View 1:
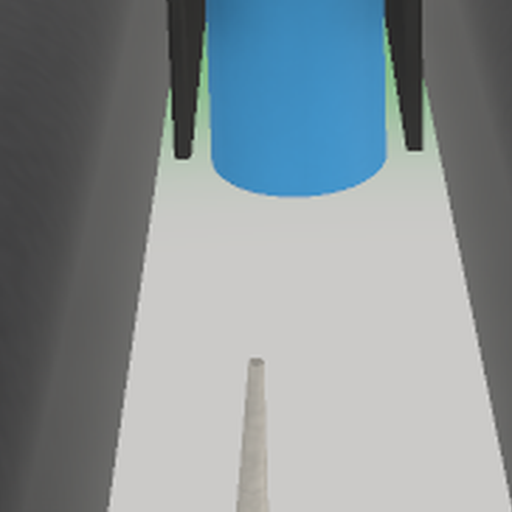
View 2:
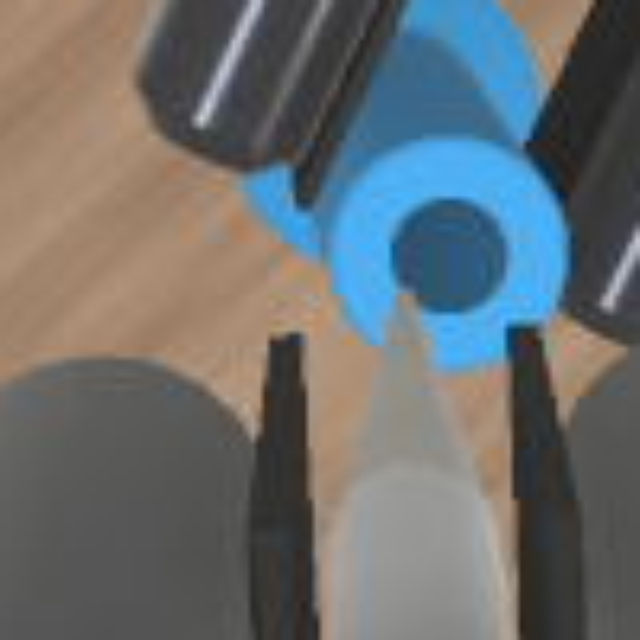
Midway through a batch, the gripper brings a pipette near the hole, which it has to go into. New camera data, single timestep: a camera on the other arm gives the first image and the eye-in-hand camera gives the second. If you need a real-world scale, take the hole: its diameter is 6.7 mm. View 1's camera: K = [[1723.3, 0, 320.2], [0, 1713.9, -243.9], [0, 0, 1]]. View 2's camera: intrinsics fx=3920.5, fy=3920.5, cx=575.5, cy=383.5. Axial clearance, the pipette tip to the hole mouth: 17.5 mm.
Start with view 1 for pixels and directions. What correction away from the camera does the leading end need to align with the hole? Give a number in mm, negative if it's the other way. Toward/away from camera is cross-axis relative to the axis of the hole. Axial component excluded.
-0.9
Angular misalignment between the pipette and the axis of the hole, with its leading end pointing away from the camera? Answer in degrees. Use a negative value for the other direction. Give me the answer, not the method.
-2
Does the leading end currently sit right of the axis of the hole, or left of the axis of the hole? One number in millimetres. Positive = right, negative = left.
-3.9
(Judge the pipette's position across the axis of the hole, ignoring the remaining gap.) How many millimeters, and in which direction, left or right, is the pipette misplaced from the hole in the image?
3.9 mm, left
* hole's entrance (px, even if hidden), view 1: (299, 161)
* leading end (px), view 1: (256, 361)
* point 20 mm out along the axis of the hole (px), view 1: (306, 394)
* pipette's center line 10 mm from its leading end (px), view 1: (253, 471)
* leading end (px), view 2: (402, 300)
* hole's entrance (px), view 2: (449, 256)
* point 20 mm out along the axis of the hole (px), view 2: (482, 326)
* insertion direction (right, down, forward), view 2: [-0.12, -0.21, 0.97]
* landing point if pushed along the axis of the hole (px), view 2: (380, 241)
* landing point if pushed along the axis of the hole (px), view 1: (249, 158)
